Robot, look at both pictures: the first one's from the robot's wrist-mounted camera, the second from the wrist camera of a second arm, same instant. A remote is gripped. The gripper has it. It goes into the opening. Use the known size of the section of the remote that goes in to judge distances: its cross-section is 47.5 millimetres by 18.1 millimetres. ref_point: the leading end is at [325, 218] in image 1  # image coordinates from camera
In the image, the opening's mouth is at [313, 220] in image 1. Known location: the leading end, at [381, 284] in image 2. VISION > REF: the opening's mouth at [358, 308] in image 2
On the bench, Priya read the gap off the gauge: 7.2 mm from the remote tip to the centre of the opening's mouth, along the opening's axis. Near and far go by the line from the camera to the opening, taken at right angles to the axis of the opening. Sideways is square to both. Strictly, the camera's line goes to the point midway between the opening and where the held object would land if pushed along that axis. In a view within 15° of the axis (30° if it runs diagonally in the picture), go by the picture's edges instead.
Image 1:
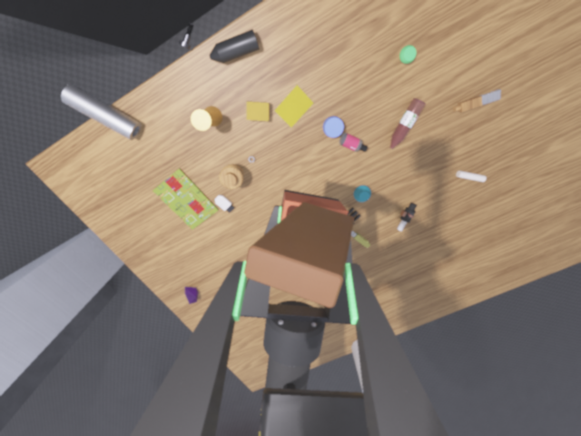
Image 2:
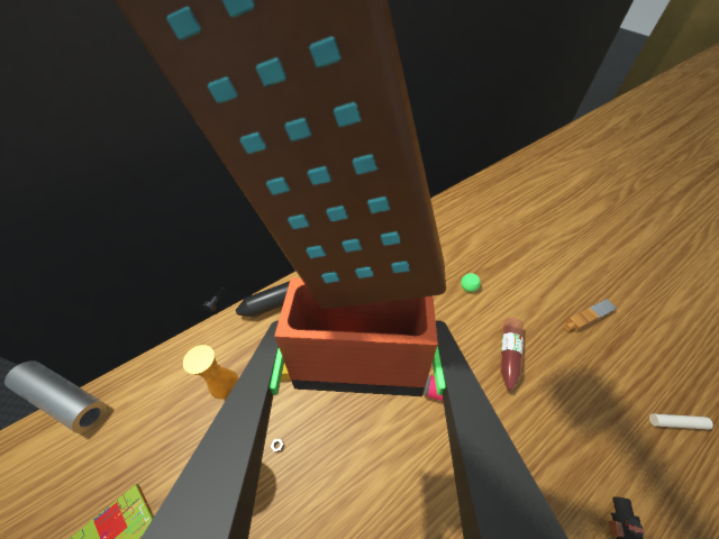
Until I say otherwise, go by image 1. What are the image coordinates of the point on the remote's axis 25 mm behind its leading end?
[320, 226]
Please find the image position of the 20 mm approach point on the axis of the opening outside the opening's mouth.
[316, 228]
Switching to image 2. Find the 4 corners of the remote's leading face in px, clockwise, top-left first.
[329, 277], [441, 260], [444, 294], [321, 308]
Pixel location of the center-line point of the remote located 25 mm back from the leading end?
[359, 235]
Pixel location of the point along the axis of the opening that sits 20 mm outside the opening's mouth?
[357, 272]
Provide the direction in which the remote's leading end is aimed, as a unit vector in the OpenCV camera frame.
[0.31, 0.67, 0.68]
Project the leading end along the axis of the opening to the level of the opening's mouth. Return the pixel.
[380, 296]
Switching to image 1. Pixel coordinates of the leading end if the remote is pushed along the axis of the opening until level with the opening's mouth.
[324, 216]
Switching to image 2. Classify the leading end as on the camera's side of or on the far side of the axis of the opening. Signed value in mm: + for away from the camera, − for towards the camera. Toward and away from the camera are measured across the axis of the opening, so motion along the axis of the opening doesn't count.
6
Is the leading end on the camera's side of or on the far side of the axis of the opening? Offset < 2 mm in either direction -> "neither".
Far side
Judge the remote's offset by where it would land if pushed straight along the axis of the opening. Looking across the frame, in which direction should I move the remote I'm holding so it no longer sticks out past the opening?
To the left.
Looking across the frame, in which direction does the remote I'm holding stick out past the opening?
To the right.
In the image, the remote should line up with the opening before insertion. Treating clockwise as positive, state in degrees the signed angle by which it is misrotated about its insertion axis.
+2°
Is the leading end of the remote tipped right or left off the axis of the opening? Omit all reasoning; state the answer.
Right
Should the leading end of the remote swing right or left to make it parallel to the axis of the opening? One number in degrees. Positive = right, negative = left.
-18
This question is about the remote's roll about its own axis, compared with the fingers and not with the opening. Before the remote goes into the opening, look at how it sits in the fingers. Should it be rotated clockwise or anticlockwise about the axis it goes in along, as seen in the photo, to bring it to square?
It should be rotated anticlockwise.
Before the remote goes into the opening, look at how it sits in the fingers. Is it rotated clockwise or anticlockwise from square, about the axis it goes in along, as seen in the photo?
It's rotated clockwise from square.
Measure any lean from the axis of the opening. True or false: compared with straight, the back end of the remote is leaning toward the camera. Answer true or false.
false
